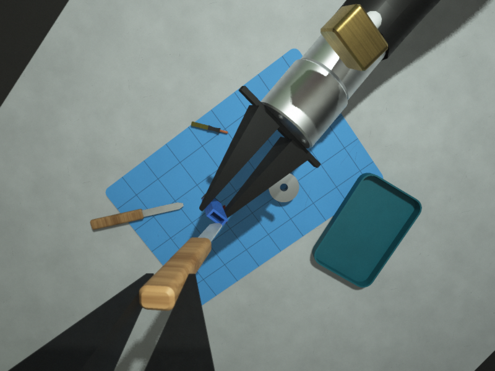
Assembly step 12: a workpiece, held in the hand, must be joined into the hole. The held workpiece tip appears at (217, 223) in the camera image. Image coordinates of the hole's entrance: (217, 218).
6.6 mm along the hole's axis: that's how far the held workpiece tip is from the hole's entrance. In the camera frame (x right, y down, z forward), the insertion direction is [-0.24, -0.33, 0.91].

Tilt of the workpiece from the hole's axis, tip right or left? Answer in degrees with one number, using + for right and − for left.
14
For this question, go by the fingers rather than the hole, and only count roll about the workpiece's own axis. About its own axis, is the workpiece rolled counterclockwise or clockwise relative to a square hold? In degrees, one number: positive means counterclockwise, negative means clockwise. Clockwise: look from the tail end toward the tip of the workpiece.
0
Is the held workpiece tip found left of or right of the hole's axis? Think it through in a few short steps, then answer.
Tip at (217, 223), hole at (217, 218)
Gap along the axis ≈ 6.6 mm
Pushed straight in, it lands at (216, 220)
Its miss has a component of 1.7 px left
Scale that way ≈ 1.08 px/mm
Offset = 1.7 / 1.08 = 1.6 mm
So: left
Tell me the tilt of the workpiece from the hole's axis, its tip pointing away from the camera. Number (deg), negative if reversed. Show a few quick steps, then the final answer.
Tip at (217, 223)
50 mm back along its center line: (205, 238)
If it were straight, that would be at (227, 251)
The difference has a component of 17.7 px towards the camera
At about 1.12 px/mm, that's 17.7 / 1.12 = 15.8 mm
Its tail end leans asin(15.8 / 50) = 18° that way, so its tip points away from the camera
So: 18
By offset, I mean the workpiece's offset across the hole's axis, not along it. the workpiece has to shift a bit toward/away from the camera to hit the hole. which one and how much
toward, 1.7 mm
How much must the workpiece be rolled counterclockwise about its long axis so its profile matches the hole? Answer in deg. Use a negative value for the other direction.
-42
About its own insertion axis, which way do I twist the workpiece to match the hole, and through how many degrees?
Clockwise, through 42 degrees.
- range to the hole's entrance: 30.8 cm
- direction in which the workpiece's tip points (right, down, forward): [0.09, -0.11, 0.99]
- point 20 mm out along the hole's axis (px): (220, 228)
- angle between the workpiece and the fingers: 8 deg
